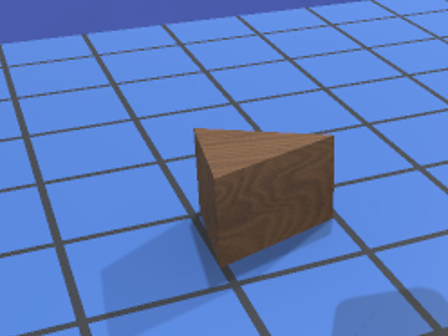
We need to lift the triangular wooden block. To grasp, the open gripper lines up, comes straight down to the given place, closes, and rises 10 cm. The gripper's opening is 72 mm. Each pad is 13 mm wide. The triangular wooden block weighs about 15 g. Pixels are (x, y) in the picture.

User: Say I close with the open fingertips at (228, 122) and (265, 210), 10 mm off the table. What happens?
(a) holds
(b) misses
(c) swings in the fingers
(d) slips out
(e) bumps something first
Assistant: e
